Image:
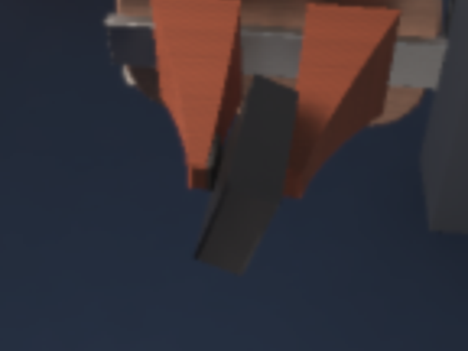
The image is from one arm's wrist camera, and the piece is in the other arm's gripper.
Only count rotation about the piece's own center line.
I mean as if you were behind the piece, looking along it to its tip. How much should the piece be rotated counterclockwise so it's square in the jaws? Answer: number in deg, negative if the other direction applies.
-20.0
